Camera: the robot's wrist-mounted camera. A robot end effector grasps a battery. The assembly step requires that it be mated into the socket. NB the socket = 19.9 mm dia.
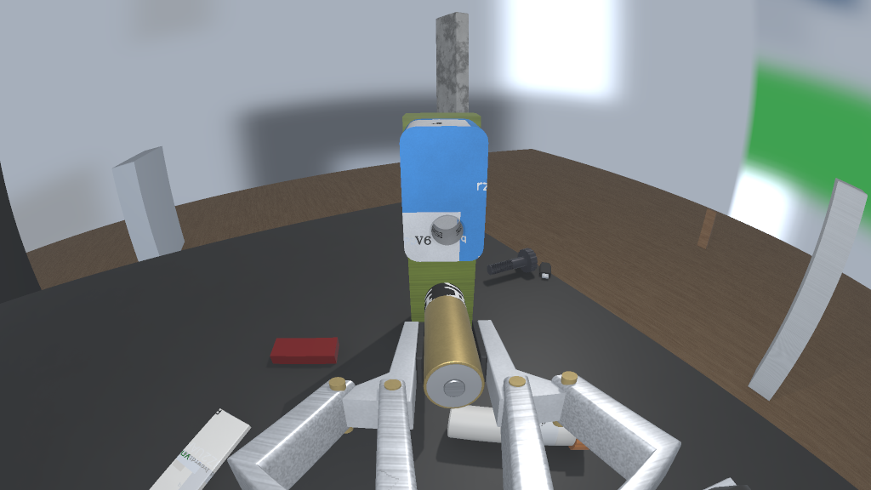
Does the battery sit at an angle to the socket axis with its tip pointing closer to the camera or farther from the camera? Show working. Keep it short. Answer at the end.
If it were straight, the battery would be seen about 36° from end-on
It's seen about 24° from end-on
Its tail end leans 36 - 24 = 12° closer to the camera, so its tip points farther from the camera
Final answer: farther
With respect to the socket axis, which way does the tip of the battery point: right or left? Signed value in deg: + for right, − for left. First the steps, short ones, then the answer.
Tip at (444, 300)
50 mm back along its center line: (451, 359)
If it were straight, that would be at (448, 382)
The difference has a component of 4.3 px right
At about 2.93 px/mm, that's 4.3 / 2.93 = 1.5 mm
Its tail end leans asin(1.5 / 50) = 2° that way, so its tip points left
Final answer: -2
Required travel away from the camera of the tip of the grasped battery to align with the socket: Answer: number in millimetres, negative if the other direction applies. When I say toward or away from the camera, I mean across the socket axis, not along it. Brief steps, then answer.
Tip at (444, 300), socket at (447, 231)
Gap along the axis ≈ 62.5 mm
Pushed straight in, it lands at (441, 242)
Its miss has a component of 10.0 px farther from the camera
Scale that way ≈ 1.46 px/mm
Offset = 10.0 / 1.46 = 6.8 mm
Final answer: -6.8
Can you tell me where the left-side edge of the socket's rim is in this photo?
(431, 233)
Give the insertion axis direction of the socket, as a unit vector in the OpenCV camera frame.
[-0.01, -0.44, 0.90]
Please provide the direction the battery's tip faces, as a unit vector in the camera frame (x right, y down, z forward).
[-0.02, -0.25, 0.97]
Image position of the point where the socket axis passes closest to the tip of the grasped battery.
(452, 287)
